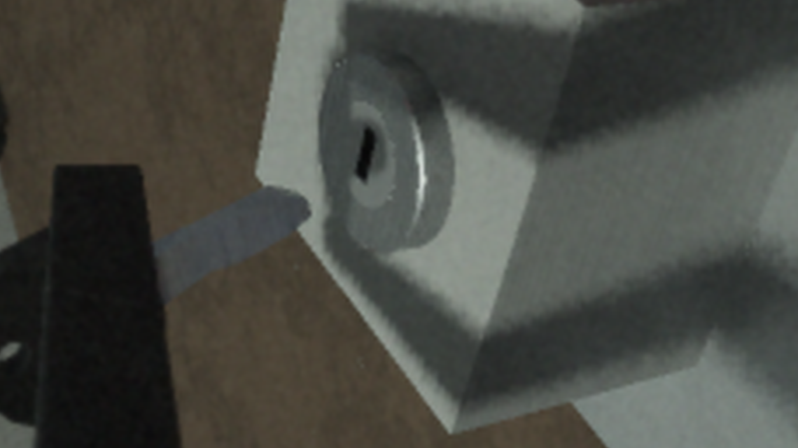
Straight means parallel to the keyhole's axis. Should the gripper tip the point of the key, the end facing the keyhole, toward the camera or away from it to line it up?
Away from it
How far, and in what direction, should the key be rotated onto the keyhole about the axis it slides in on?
11 degrees clockwise
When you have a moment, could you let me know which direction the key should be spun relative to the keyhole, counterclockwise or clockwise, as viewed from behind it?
Clockwise
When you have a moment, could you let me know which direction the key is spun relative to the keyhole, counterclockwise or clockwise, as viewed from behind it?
Counterclockwise
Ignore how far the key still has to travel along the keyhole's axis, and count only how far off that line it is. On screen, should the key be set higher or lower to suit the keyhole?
higher
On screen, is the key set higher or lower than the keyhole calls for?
lower
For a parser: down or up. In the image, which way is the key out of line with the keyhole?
down
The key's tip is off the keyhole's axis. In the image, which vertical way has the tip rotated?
Up
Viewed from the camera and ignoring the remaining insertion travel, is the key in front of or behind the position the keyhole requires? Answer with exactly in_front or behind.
in_front
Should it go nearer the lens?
No
